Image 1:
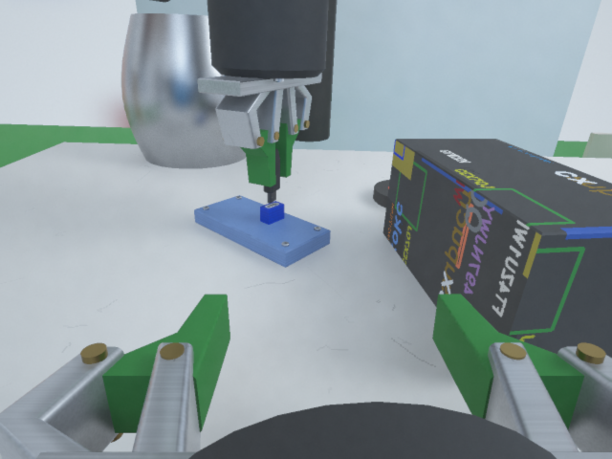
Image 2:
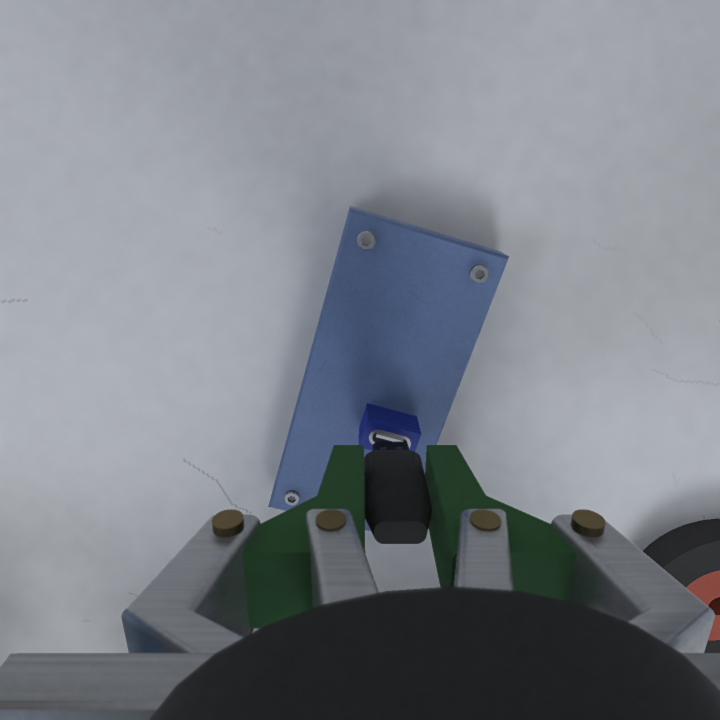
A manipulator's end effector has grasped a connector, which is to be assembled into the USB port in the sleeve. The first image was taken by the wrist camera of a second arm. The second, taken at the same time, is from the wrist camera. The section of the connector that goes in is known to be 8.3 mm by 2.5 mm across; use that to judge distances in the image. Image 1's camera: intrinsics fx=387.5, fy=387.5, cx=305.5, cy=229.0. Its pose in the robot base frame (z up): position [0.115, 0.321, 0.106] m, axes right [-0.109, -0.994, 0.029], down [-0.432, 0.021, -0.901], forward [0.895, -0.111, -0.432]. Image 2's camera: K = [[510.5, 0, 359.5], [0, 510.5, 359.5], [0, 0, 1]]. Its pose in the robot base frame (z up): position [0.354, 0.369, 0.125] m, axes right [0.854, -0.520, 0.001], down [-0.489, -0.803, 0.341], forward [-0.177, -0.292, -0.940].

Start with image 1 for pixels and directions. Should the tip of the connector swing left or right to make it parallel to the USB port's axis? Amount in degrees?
0 degrees

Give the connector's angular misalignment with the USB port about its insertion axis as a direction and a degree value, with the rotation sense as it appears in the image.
anticlockwise 16 deg

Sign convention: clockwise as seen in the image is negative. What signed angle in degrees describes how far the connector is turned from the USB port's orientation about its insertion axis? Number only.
16

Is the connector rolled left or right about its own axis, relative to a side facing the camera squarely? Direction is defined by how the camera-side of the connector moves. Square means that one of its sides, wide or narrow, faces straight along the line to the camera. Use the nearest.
Left

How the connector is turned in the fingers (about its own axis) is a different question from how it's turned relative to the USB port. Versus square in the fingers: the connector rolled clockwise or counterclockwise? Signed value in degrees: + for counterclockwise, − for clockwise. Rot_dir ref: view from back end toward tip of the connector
0

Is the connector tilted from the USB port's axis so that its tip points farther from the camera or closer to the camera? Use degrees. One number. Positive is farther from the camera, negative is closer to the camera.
0
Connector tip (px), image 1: (272, 201)
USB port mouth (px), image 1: (272, 205)
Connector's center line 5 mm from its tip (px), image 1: (272, 193)
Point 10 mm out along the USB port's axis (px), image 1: (272, 189)
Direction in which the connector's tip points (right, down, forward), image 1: [-0.03, 0.90, 0.43]
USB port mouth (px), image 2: (389, 440)
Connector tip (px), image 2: (390, 445)
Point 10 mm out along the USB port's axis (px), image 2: (392, 463)
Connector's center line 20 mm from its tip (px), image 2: (396, 497)
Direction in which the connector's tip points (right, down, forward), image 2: [0.00, -0.34, 0.94]
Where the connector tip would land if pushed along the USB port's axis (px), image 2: (389, 440)
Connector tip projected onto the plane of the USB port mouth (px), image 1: (272, 205)

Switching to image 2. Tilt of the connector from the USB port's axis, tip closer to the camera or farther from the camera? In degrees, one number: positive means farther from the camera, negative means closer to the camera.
0
